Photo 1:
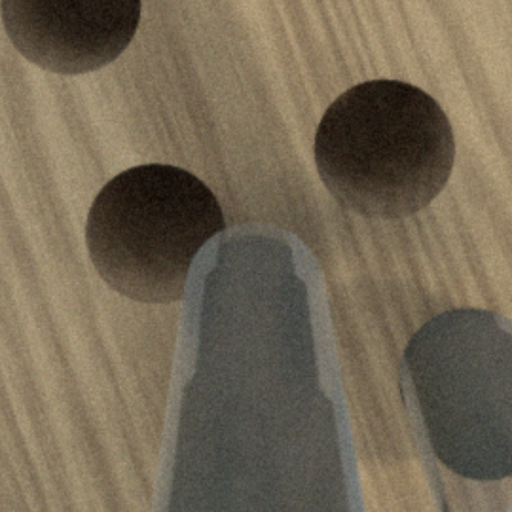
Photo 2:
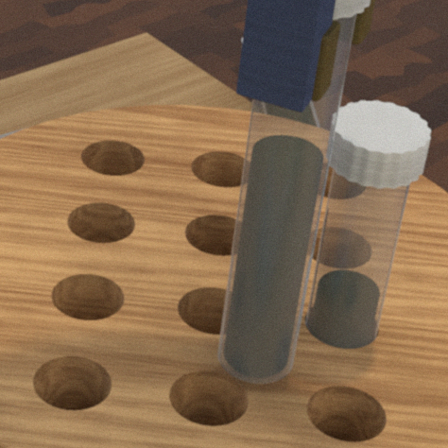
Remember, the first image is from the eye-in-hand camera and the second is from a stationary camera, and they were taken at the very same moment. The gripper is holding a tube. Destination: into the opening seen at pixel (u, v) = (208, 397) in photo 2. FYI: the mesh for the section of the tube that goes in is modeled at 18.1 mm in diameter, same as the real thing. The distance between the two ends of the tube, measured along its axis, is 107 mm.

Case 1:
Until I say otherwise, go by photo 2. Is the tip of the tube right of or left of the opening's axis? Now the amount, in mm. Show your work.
Tip at (254, 360), opening at (208, 397)
Gap along the axis ≈ 4.1 mm
Pushed straight in, it lands at (252, 373)
Its miss has a component of 40.2 px right
Scale that way ≈ 4.23 px/mm
Offset = 40.2 / 4.23 = 9.5 mm
Answer: Right, 9.5 mm
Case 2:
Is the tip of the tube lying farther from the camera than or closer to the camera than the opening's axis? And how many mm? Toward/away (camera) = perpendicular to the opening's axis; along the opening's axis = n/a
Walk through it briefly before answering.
Photo 2: tip at (254, 360), opening at (208, 397)
Photo 1: tip at (254, 290), opening at (155, 233)
Let g be the gap along the axis, d the offset away from photo 2's camera, and s the offset to the right in photo 2
s ≈ 9.5 mm
In photo 2 it looks 10.3 mm out along the axis: 0.73 g + 0.68 d - 0.01 s = 10.3
In photo 1 it looks 14.3 mm across the axis (right is positive): 0.85 d + 0.53 s = 14.3
Solving: g = 4.1 mm, d = 10.9 mm
Answer: Farther, 10.9 mm
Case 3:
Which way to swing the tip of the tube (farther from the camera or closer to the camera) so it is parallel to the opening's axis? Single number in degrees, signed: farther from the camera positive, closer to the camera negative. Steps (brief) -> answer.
If it were straight, the tube would be seen about 49° from end-on
It's seen about 49° from end-on
Its tail end leans 49 - 49 = 0°
Answer: 0
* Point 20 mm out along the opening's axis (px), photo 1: (140, 287)
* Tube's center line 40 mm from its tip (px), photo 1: (257, 442)
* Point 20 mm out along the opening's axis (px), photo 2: (217, 333)
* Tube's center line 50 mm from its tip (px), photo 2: (282, 188)
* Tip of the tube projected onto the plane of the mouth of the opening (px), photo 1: (254, 279)
